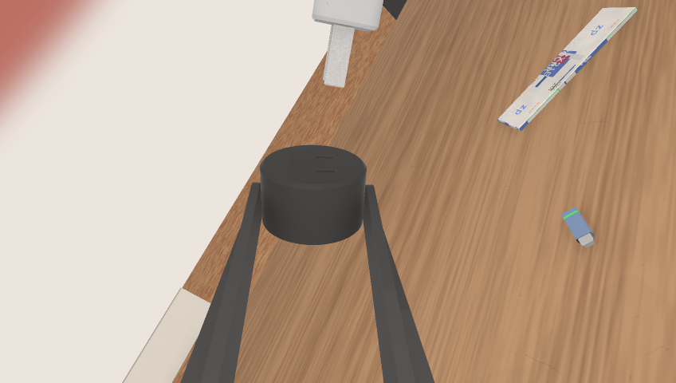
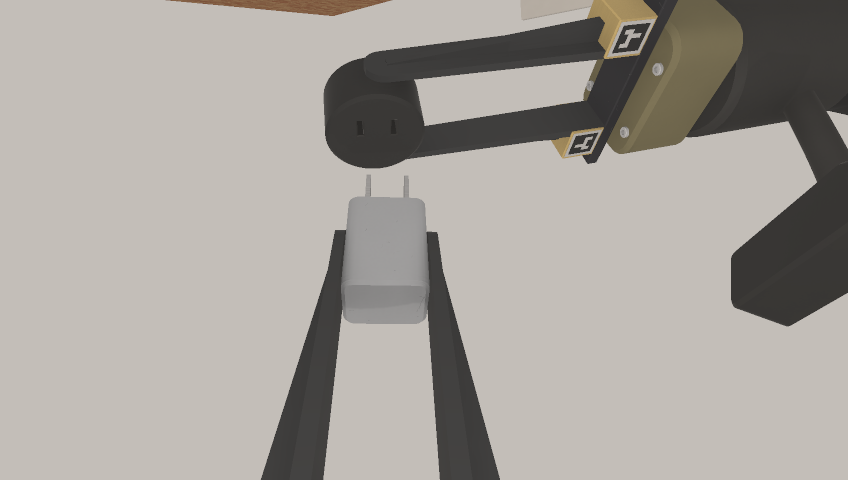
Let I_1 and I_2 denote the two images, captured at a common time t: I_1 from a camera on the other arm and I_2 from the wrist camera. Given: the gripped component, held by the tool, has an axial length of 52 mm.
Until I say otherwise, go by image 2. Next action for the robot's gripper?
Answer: Swing the gripped component's tail end 5.6 degrees to the right and 8.7 degrees away from the viewer, pivoting on its tip. Move the gripped component 1.1 mm to the left and 1.5 mm away from the viewer. Then push it straight in.
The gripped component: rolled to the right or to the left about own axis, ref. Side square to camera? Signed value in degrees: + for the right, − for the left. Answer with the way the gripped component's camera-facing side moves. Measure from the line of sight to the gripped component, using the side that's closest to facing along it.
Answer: 0.0
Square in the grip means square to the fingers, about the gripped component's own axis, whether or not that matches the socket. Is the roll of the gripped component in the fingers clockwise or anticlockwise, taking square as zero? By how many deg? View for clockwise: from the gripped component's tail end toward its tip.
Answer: 0.0 degrees
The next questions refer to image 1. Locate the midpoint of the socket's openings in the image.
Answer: (325, 163)
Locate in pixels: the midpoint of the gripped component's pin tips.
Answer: (332, 84)
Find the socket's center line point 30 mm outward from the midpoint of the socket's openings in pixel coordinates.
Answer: (327, 78)
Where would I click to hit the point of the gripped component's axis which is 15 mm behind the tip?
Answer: (341, 35)
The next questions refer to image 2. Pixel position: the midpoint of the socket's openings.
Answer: (377, 128)
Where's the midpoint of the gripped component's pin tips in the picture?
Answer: (387, 181)
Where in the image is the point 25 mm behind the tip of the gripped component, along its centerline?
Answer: (386, 233)
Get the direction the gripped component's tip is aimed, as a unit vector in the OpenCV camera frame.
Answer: [-0.04, -0.72, 0.69]
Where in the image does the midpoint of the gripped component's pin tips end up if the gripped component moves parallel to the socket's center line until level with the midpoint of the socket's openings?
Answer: (379, 124)
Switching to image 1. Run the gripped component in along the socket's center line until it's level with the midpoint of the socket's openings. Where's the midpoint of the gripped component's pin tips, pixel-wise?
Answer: (329, 164)
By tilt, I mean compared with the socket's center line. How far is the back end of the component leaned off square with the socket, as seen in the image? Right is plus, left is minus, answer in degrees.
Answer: 7.7°
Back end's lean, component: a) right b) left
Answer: a
